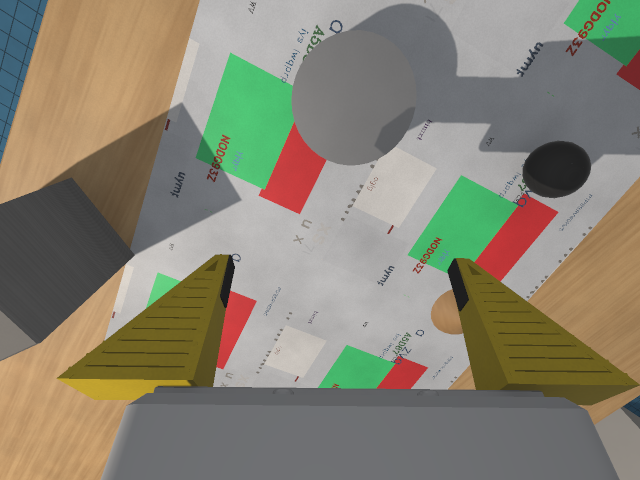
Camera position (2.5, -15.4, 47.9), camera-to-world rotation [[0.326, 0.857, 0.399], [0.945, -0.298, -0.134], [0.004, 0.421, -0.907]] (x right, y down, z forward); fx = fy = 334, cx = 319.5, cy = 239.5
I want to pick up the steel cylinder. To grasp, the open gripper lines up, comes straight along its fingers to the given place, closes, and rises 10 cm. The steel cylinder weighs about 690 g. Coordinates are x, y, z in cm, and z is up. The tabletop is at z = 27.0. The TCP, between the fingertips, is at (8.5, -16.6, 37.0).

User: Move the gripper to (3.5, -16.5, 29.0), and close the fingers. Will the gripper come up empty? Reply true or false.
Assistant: true

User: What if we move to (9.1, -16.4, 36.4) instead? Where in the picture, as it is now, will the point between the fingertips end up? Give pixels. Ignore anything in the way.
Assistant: (349, 268)

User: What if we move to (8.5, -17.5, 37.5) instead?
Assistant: (317, 277)

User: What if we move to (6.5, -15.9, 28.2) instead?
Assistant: (332, 159)

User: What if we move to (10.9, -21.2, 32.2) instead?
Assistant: (269, 281)
